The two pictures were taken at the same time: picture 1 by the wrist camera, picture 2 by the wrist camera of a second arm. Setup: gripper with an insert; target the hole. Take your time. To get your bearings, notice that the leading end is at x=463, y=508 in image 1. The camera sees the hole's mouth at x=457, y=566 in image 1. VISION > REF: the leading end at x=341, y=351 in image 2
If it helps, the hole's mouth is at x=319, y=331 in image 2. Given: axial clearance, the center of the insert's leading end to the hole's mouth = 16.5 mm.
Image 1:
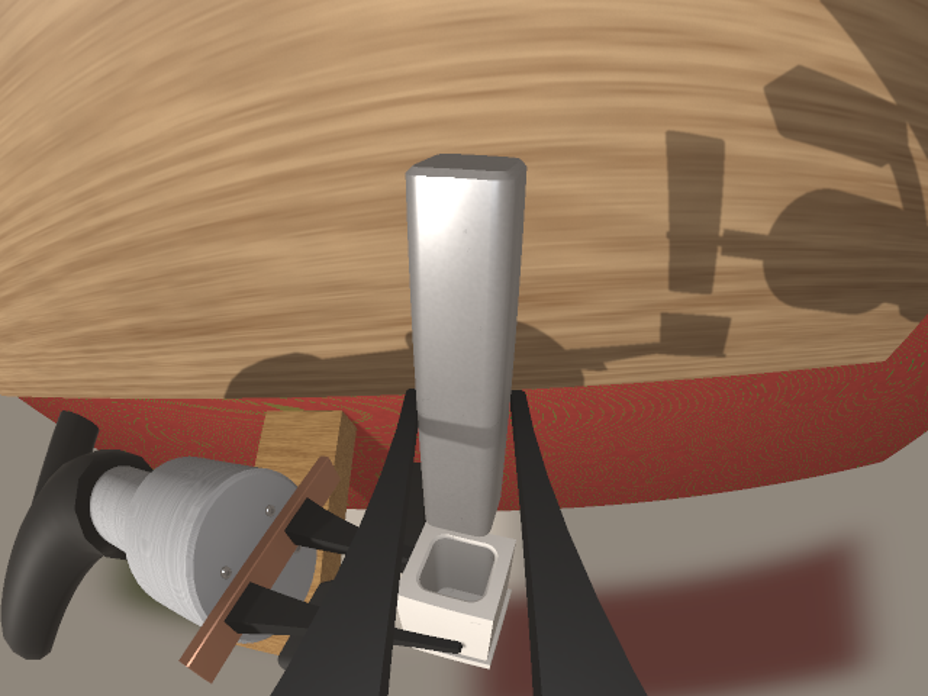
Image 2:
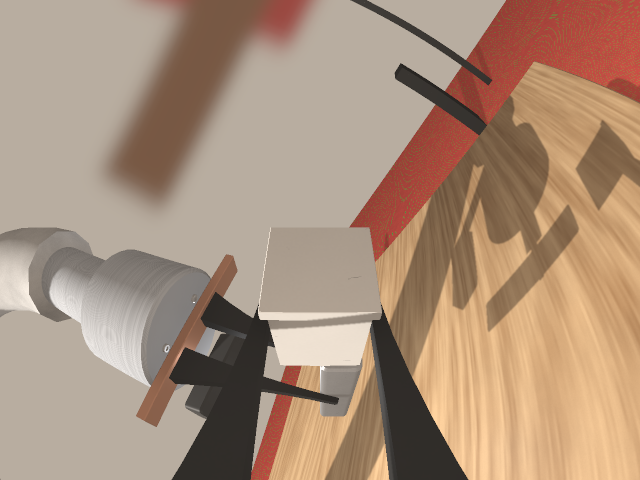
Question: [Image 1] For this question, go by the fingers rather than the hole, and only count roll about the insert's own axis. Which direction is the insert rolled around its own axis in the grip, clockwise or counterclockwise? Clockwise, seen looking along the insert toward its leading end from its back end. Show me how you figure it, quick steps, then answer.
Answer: Across its leading end, its midline runs from x=437, y=502 to x=491, y=514
Square in the fingers, that would run from x=435, y=508 to x=492, y=508
So it's rolled about 15° clockwise
So: Clockwise
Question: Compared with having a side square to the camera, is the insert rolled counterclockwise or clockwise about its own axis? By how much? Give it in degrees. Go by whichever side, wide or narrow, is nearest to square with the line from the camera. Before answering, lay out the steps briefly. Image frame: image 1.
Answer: Across its leading end, its midline runs from x=437, y=502 to x=491, y=514
Square to the camera, that would run from x=435, y=508 to x=492, y=508
So it's rolled about 15° clockwise
So: 15° clockwise
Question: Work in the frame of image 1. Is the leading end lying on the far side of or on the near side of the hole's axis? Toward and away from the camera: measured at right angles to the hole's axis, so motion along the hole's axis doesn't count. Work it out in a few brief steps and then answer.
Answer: Image 1: leading end at x=463, y=508, hole at x=457, y=566
Image 2: leading end at x=341, y=351, hole at x=319, y=331
Let g be the gap along the axis, d the offset away from image 1's camera, and s the offset to the right in image 1
s ≈ 1.6 mm
In image 1 it looks 15.7 mm out along the axis: 0.5 g + 0.87 d - 0.01 s = 15.7
In image 2 it looks 8.7 mm across the axis (right is positive): 0.96 d + 0.28 s = 8.7
Solving: g = 16.5 mm, d = 8.6 mm
So: Far side
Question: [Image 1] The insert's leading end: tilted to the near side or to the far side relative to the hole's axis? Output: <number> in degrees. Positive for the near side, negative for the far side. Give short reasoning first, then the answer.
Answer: If it were straight, the insert would be seen about 37° from end-on
It's seen about 37° from end-on
Its back end leans 37 - 37 = 0°
So: 0
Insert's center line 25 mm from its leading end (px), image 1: x=465, y=442
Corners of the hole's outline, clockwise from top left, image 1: x=436, y=533, x=497, y=548, x=480, y=602, x=415, y=585
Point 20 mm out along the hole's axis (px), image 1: x=457, y=527
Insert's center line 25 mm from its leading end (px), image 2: x=338, y=372
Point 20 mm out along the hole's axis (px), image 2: x=319, y=353
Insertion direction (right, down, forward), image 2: [0.00, -0.70, -0.71]
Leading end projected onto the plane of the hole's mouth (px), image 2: x=343, y=333
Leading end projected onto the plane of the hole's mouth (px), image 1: x=463, y=542
